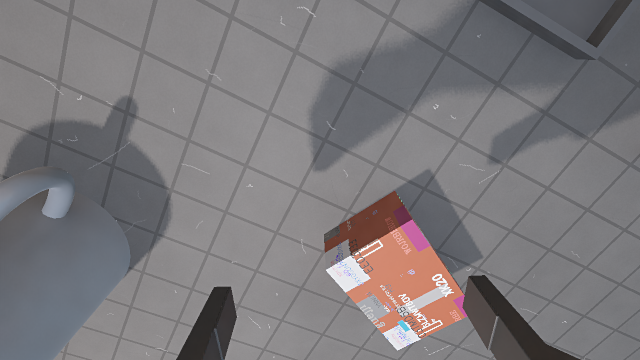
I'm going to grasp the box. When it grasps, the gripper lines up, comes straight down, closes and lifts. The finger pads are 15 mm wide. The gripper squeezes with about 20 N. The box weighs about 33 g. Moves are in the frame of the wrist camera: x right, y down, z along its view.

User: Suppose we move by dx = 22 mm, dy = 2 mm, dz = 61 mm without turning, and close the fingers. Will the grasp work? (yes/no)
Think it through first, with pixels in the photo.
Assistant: Open fingertips: (302, 262) and (450, 256)
Their height above the table: 19 mm
Way in: clear.
The fingers overlap it by 15 mm from their tips.
Width at the pads: 70 mm
Once gripped, the pads press on it about 10° from head-on.
Weight: about 33 g
Center of mass: (396, 271), 13 mm horizontally from the middle of where it's gripped
The pads can hold that.
Answer: yes
